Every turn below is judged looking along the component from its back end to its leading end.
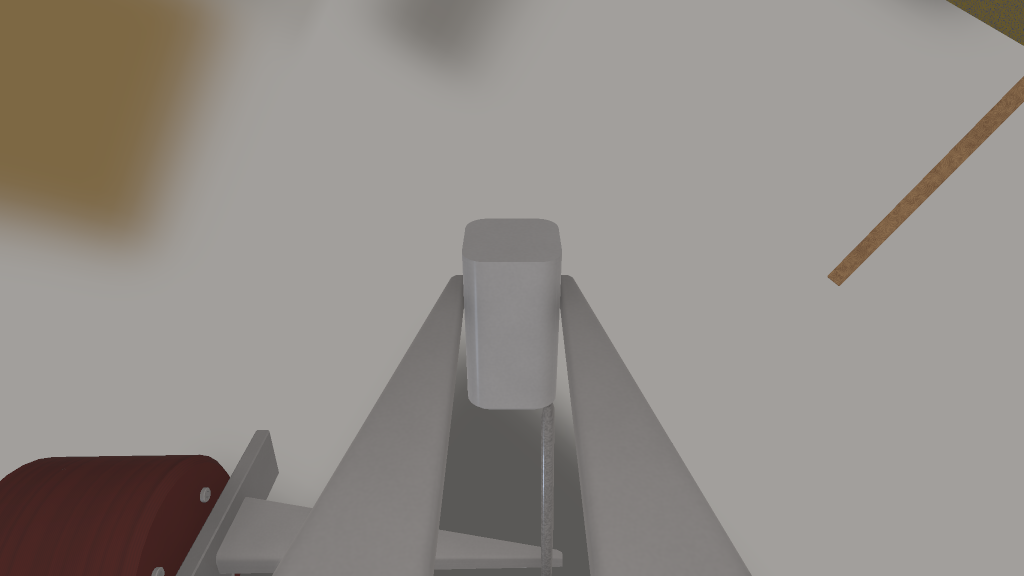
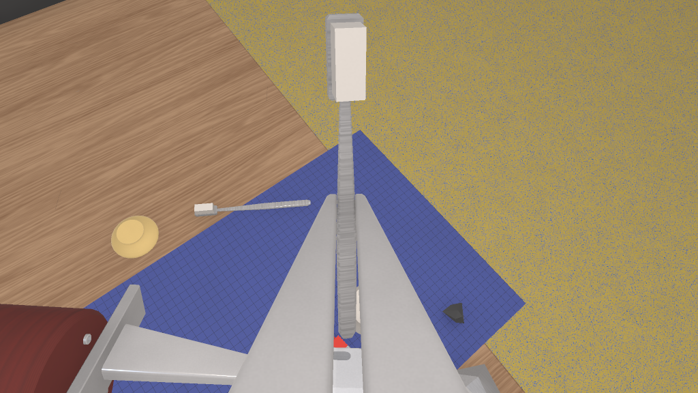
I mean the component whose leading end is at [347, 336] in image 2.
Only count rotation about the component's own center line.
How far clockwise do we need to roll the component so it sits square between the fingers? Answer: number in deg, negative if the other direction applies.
9

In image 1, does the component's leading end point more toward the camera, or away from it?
toward

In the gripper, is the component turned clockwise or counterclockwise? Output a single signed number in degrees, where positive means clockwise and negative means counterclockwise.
-9
